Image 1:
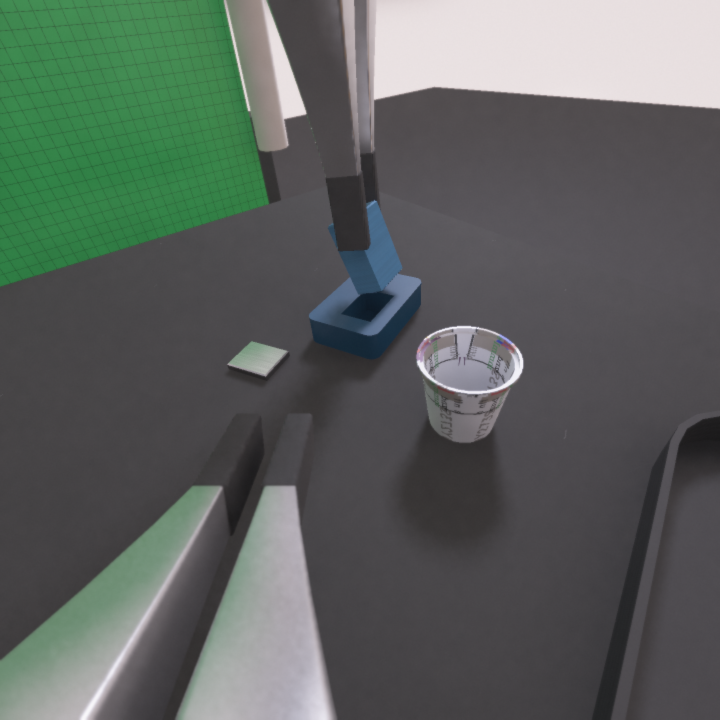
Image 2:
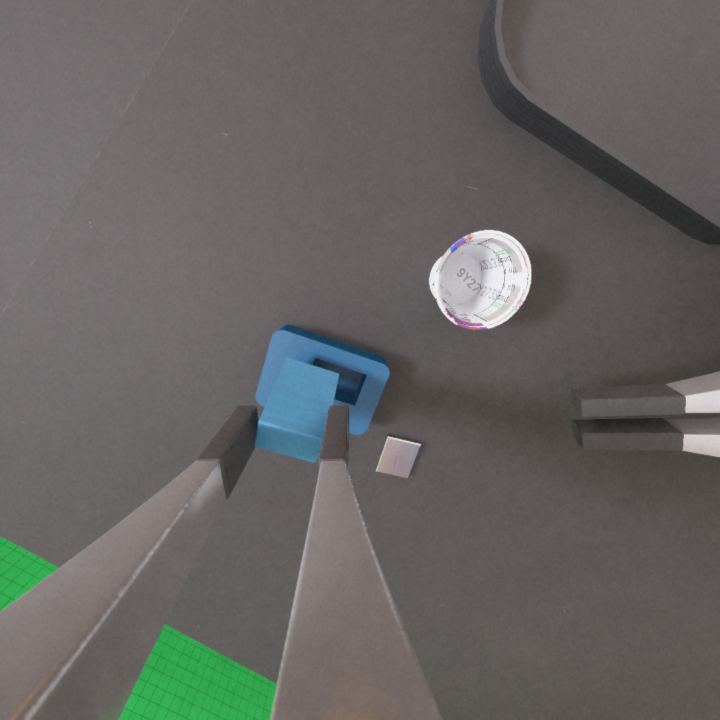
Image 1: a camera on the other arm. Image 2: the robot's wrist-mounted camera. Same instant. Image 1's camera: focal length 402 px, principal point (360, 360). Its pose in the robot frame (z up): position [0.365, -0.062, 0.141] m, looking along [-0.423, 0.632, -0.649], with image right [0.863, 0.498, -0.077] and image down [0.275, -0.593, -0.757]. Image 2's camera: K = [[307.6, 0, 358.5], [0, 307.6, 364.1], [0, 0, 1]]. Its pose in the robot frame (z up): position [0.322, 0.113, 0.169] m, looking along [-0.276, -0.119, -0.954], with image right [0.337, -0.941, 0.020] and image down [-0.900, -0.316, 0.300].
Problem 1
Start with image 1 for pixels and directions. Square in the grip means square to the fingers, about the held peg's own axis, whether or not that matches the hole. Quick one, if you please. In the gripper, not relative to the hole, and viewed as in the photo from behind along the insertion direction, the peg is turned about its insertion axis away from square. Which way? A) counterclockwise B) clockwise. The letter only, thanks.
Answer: B
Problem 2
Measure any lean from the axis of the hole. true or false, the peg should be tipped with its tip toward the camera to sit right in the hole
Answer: false
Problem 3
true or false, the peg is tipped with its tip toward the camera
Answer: true
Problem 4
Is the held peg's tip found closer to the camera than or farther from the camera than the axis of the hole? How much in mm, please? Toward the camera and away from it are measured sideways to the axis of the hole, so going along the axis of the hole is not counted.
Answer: 11.1 mm farther
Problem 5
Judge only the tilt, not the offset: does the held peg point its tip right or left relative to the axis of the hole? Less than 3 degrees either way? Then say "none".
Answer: right
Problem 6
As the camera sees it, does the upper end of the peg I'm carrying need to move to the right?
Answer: Yes
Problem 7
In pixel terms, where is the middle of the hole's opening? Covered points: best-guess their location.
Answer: (368, 304)
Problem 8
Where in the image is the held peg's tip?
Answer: (381, 282)
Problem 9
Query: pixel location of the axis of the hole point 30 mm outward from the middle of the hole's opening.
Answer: (364, 255)
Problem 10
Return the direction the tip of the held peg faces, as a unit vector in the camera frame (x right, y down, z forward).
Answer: [0.40, 0.79, 0.47]
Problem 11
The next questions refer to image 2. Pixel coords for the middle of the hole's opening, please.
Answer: (335, 382)
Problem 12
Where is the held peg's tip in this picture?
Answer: (309, 376)
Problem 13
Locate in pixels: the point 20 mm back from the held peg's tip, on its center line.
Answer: (300, 405)
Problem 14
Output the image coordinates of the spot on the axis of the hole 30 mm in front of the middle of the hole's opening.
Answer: (332, 406)
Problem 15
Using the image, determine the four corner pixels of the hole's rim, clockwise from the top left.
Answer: (315, 357), (367, 374), (355, 405), (304, 389)
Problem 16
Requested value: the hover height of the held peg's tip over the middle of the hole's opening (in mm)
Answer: 7.5
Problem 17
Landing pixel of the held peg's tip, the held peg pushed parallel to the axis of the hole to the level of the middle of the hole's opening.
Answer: (311, 371)
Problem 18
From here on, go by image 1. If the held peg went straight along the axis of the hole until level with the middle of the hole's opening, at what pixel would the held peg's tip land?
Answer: (381, 293)
